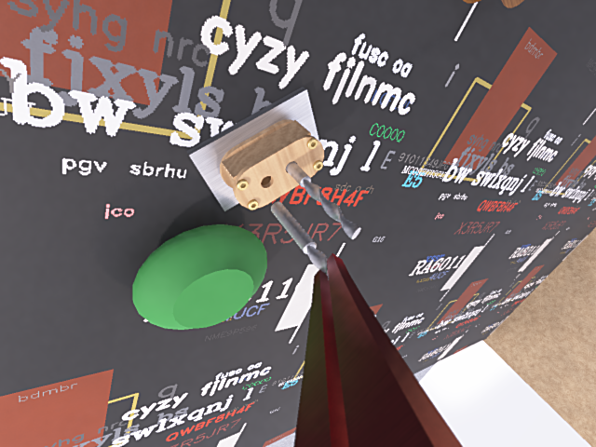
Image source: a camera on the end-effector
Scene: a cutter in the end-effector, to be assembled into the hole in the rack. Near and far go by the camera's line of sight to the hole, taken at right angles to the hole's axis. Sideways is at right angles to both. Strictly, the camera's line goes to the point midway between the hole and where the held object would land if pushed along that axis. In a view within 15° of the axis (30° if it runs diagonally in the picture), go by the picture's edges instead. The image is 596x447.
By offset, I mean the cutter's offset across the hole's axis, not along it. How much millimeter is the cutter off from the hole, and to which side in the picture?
4.1 mm to the left
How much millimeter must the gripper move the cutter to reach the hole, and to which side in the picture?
4.1 mm to the right
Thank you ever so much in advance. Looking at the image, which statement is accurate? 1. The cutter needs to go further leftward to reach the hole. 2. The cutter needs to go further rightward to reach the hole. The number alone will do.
2
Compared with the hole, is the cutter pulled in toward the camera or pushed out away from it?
Pushed out
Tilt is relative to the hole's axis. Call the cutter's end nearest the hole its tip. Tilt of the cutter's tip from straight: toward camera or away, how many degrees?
Away, 2.9°
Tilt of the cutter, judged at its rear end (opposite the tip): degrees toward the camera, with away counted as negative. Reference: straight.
2.9°
